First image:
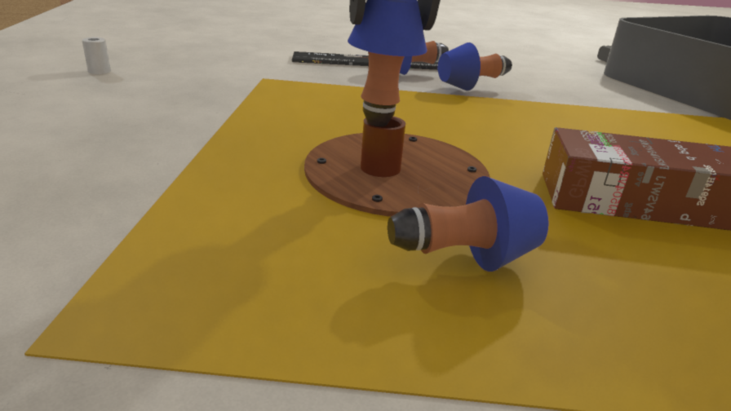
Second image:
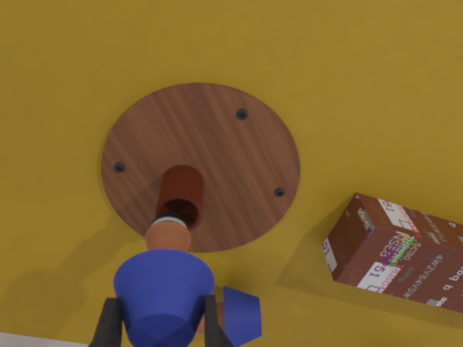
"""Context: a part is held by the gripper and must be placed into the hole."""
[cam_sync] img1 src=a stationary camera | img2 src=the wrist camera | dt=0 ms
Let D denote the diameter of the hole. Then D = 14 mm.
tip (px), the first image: (377, 122)
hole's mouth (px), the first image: (384, 121)
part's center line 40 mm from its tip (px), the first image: (389, 26)
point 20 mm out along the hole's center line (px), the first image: (388, 76)
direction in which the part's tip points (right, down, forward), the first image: [-0.11, 0.86, 0.50]
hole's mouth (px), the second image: (179, 214)
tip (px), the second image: (169, 219)
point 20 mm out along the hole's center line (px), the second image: (175, 250)
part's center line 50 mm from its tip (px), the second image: (161, 333)
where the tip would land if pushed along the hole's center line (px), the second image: (169, 218)
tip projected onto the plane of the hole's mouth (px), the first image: (377, 123)
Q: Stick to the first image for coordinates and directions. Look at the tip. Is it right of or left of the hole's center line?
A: left
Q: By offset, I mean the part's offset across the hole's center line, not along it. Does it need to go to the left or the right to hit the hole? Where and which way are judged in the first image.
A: right
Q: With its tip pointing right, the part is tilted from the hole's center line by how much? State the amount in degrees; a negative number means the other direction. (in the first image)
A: -3
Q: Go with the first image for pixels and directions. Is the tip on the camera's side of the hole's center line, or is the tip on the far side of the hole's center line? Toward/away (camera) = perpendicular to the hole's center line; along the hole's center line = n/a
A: camera's side
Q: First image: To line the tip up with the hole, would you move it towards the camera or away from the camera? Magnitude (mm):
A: away, 2.8 mm
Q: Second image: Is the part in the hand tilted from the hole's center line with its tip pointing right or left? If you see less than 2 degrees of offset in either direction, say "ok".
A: left
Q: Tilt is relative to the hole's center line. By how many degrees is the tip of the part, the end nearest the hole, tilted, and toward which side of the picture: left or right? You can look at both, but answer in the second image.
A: 3° to the left
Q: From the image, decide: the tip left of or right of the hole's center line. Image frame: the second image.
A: left
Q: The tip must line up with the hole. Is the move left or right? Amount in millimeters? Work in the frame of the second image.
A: right, 3.4 mm
